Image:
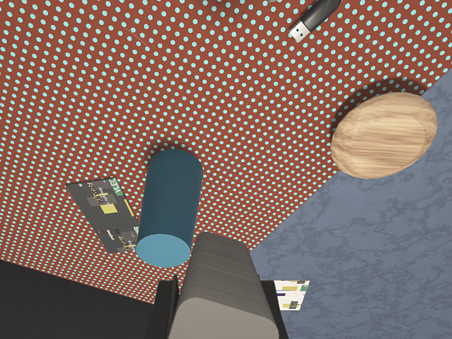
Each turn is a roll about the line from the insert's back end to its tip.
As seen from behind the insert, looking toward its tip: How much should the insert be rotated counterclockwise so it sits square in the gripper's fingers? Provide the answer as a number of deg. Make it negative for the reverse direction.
17
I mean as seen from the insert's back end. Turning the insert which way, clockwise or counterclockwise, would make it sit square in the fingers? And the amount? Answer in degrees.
counterclockwise, 17 degrees
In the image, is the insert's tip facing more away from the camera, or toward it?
away
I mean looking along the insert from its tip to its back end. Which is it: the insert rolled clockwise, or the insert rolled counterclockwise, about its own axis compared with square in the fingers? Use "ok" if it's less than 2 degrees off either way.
counterclockwise
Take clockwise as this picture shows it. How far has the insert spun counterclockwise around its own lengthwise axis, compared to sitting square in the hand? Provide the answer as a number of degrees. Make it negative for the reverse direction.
-17
